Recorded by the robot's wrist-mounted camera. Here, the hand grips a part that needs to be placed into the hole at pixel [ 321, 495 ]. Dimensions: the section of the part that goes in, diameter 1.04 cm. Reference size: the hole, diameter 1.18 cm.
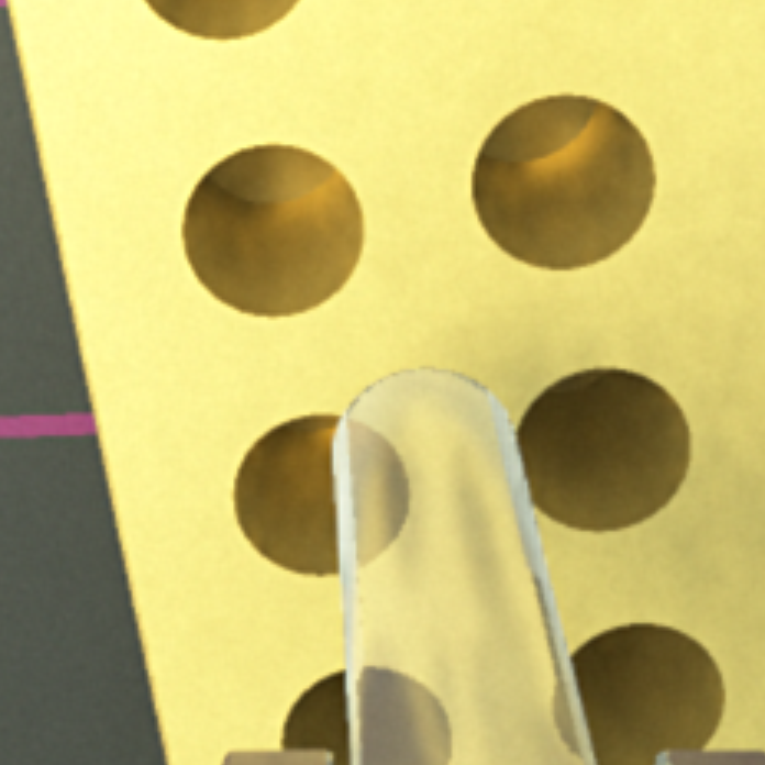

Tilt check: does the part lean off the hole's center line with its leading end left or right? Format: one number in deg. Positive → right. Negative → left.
1
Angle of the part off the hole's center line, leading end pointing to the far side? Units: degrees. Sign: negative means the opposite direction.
-1
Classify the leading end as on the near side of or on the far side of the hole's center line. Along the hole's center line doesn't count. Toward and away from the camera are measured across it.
Near side
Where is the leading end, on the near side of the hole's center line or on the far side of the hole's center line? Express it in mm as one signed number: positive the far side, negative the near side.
-11.2
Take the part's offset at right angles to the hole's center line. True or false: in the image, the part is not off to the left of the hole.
True
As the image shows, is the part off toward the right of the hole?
Yes
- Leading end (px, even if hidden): (423, 445)
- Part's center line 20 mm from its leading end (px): (450, 621)
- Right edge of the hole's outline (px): (409, 485)
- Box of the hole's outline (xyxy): [233, 413, 410, 576]
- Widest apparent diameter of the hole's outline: 177 px
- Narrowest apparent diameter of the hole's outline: 161 px
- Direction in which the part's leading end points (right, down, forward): [0.01, -0.28, 0.96]
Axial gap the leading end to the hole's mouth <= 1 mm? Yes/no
No
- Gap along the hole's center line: 18.5 mm
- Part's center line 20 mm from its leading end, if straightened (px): (454, 616)
